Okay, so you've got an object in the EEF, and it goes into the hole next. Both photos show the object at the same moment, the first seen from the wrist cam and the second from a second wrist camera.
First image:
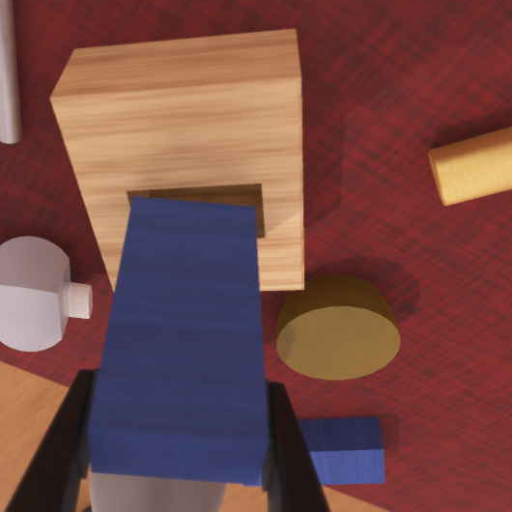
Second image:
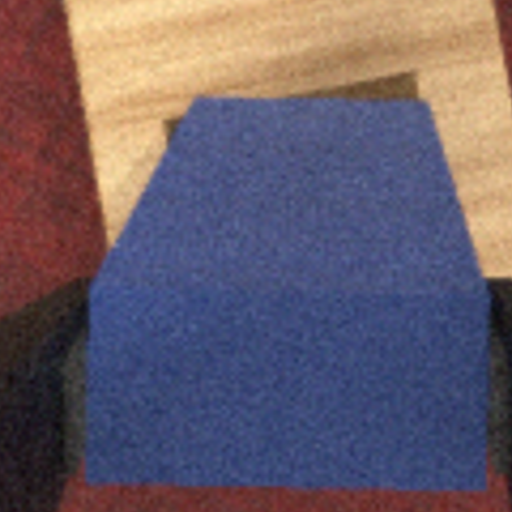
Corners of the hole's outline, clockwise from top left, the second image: (162, 119), (414, 70), (440, 207), (187, 257)
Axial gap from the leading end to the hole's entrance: 2.2 mm
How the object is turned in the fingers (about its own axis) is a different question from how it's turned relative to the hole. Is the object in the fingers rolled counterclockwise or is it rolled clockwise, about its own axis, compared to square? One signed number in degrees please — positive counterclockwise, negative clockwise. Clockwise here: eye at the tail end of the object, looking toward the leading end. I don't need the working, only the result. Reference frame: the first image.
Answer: -1
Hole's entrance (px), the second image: (301, 163)
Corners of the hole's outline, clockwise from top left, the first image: (125, 190), (261, 183), (265, 238), (139, 243)
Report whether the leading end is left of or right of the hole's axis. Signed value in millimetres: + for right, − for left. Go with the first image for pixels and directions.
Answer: -1.2
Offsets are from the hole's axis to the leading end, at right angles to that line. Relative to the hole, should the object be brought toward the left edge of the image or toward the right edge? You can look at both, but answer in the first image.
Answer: It should be brought toward the right edge.
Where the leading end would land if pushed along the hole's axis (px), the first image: (192, 219)
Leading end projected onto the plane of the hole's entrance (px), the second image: (310, 151)
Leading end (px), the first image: (191, 224)
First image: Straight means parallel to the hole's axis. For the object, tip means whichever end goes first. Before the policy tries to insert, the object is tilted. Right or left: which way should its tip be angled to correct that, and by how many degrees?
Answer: Right, 2 degrees
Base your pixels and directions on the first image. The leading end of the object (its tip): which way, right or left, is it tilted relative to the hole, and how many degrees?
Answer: Left, 2°
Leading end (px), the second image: (310, 155)
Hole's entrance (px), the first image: (197, 215)
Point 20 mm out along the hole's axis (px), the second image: (301, 203)
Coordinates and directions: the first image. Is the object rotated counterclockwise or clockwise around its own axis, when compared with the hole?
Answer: Clockwise
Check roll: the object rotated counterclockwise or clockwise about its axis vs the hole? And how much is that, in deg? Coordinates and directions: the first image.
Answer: Clockwise, 12°
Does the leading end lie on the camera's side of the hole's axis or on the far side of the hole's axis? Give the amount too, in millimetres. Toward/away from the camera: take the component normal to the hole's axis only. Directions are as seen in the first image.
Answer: Far side, 1.8 mm
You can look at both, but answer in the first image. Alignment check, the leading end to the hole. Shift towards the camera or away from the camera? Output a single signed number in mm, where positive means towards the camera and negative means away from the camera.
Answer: +1.8
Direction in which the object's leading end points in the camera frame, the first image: [0.04, -0.65, 0.76]
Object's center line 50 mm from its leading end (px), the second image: (297, 292)
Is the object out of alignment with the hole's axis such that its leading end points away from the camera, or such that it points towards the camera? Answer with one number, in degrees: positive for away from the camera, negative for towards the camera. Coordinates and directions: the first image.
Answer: +2
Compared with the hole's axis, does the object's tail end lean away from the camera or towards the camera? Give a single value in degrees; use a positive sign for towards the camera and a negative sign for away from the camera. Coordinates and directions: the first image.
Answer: +2
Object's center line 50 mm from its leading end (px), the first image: (182, 370)
